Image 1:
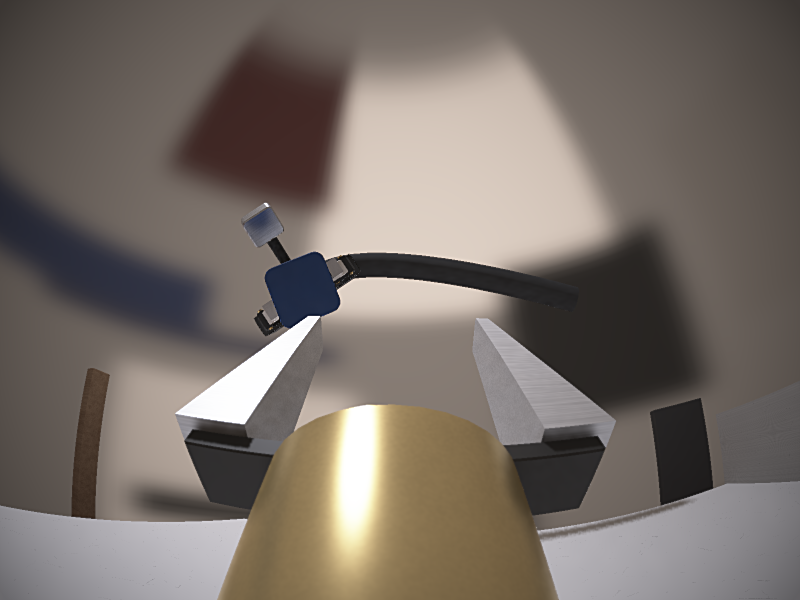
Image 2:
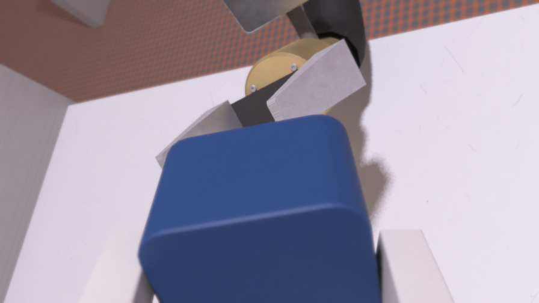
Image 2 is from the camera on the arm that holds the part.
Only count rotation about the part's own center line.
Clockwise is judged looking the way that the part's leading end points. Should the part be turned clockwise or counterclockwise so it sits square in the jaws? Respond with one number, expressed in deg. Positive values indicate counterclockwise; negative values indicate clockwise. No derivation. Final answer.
-12
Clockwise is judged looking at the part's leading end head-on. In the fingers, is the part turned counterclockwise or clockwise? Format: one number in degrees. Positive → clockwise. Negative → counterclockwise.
12
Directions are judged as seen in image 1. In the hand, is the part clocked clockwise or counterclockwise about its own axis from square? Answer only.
Clockwise
